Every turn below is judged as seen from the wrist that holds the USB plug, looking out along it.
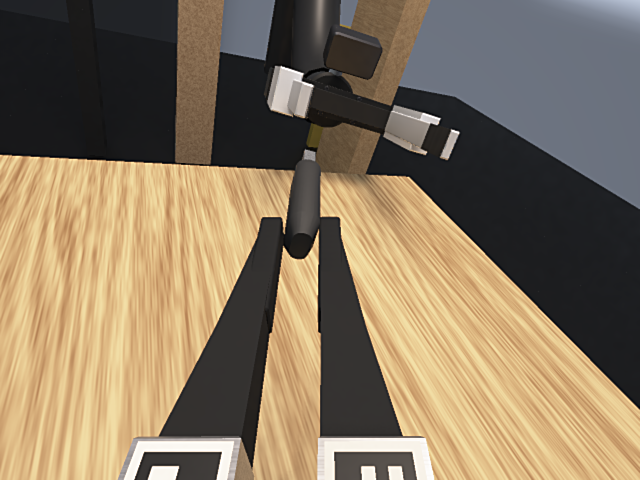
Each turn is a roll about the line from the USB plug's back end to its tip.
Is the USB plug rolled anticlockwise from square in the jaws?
No
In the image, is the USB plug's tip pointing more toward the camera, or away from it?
Away
